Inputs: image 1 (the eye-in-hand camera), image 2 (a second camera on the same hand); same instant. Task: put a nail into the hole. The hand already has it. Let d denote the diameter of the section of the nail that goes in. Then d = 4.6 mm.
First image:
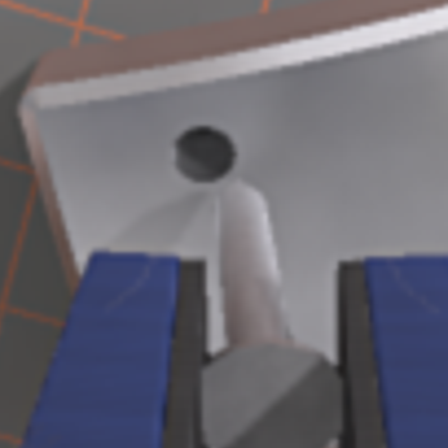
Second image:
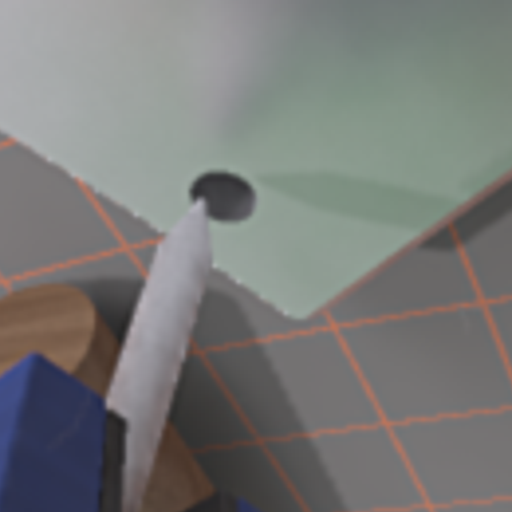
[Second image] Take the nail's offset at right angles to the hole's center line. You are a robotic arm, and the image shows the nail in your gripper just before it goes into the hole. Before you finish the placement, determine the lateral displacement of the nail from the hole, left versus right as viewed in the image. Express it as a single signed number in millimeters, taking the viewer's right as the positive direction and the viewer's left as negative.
-1.7 mm
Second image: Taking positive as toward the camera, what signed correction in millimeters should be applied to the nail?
-2.8 mm
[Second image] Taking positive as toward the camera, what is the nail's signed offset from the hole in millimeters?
+2.8 mm
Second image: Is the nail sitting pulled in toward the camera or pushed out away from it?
Pulled in toward the camera, 2.8 mm.
